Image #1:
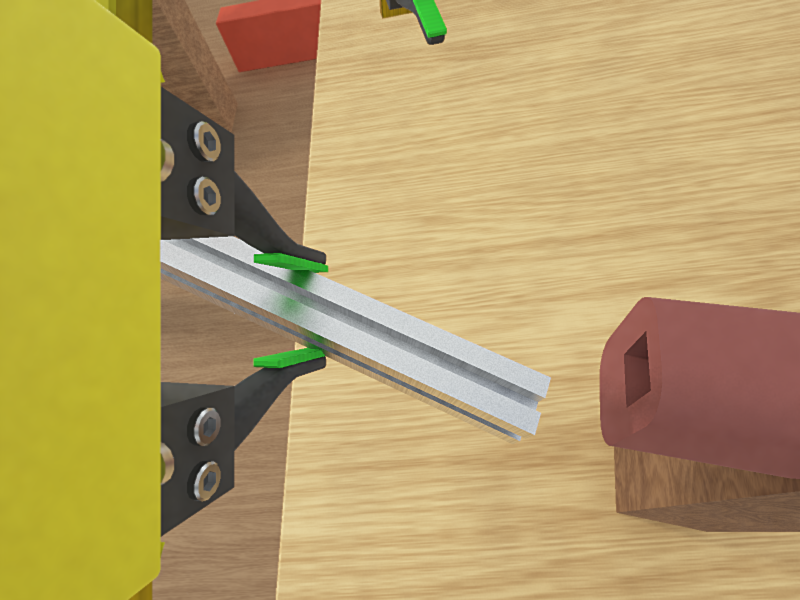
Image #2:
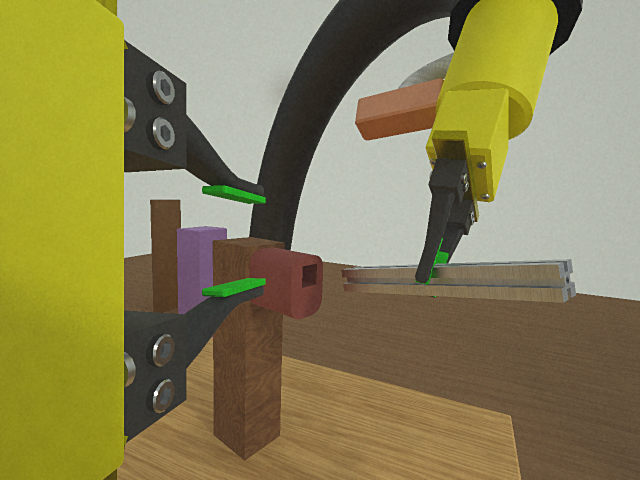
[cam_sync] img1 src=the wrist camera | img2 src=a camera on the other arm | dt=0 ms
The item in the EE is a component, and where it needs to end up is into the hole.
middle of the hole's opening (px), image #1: [636, 370]
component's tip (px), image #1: [531, 412]
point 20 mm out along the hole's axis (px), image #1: [553, 359]
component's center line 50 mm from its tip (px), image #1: [354, 331]
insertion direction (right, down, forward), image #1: [0.97, 0.12, -0.22]
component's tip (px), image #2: [350, 278]
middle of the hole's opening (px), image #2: [309, 275]
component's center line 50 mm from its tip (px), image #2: [408, 279]
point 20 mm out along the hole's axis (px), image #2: [331, 280]
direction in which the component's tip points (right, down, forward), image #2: [-0.60, 0.09, 0.79]
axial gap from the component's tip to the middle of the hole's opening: 2.49 cm
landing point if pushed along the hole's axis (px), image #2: [323, 272]
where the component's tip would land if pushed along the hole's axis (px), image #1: [639, 430]
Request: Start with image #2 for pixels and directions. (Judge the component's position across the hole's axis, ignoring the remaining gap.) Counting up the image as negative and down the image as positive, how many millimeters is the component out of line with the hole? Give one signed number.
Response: -4.3 mm
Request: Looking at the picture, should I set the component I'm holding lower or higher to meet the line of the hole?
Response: lower
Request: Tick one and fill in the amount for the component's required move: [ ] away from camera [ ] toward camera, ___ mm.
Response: Toward camera, 14.6 mm
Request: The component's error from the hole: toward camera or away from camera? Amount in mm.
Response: Away from camera, 14.6 mm.
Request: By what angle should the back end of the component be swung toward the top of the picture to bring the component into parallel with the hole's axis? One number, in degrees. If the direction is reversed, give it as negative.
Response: -8
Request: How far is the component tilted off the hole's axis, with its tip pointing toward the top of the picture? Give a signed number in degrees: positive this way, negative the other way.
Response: -8
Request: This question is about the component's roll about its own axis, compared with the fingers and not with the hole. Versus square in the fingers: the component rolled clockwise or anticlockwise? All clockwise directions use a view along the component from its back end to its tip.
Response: anticlockwise
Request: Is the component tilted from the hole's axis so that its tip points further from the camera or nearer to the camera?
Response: further
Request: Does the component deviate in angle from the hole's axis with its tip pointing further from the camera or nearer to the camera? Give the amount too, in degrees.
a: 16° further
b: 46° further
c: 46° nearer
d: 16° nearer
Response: a
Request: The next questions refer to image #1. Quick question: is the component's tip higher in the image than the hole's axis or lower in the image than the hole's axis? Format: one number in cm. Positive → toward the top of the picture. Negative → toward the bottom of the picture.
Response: -1.44
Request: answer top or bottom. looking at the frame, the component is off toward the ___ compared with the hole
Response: bottom
